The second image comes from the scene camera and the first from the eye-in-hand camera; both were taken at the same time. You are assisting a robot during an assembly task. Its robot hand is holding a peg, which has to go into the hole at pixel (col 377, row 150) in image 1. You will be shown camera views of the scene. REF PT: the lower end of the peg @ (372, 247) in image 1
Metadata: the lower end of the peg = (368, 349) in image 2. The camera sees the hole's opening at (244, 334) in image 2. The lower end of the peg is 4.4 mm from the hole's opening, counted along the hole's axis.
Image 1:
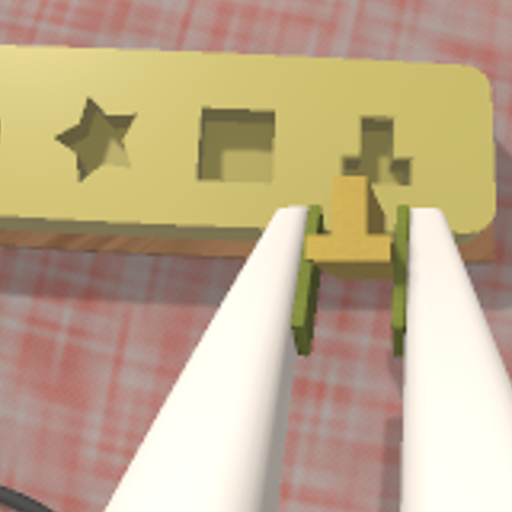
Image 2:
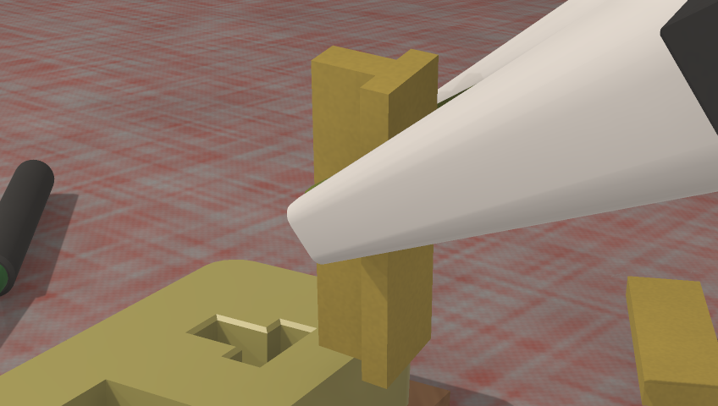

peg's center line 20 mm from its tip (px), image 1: (364, 237)
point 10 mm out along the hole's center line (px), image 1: (383, 138)
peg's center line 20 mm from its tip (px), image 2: (368, 241)
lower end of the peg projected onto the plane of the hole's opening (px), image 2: (367, 374)
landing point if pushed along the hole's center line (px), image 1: (370, 251)
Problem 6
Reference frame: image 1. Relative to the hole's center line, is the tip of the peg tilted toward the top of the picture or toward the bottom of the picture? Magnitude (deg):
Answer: up, 4.0°
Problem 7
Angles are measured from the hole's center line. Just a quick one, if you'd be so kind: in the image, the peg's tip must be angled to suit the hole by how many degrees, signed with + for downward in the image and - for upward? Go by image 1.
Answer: +4.0°
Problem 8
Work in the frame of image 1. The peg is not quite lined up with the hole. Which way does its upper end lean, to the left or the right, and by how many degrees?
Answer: To the left, 10.9°
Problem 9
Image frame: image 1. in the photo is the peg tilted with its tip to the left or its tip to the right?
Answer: right
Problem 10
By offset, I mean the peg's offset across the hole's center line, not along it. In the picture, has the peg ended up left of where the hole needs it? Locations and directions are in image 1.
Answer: Yes
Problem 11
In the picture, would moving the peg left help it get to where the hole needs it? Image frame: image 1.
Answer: No
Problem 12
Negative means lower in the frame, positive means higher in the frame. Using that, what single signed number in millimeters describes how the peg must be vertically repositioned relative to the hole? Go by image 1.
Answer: +24.4 mm
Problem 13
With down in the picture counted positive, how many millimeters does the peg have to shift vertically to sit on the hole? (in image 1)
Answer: -24.4 mm
